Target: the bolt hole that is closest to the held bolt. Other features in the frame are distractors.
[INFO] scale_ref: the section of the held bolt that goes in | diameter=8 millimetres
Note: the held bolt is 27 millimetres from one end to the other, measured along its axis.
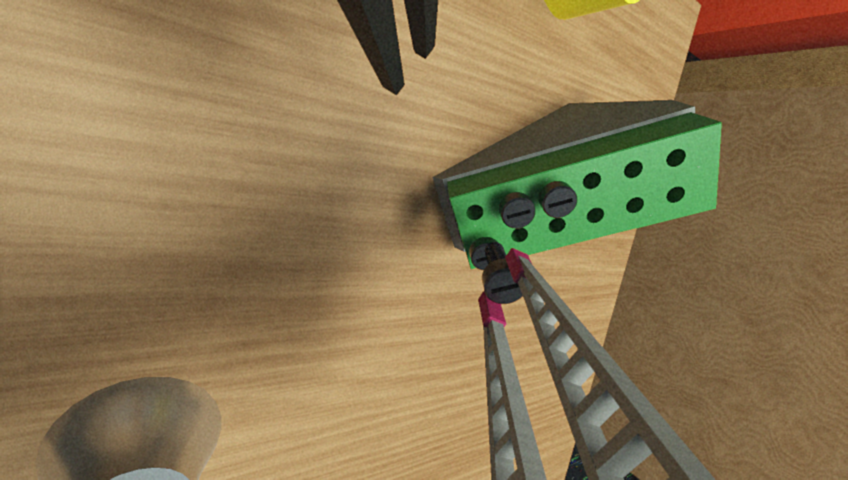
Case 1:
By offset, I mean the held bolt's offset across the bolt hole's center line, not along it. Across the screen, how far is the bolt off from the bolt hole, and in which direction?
3.5 mm to the right

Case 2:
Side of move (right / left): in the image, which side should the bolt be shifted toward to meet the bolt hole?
Left

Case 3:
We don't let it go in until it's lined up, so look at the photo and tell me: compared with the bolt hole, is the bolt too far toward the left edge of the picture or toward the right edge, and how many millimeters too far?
Toward the right edge, 3.5 mm

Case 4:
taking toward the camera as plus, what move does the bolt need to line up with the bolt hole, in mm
+3.2 mm

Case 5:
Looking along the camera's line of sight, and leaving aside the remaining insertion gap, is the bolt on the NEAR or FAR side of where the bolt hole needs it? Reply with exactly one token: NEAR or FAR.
FAR
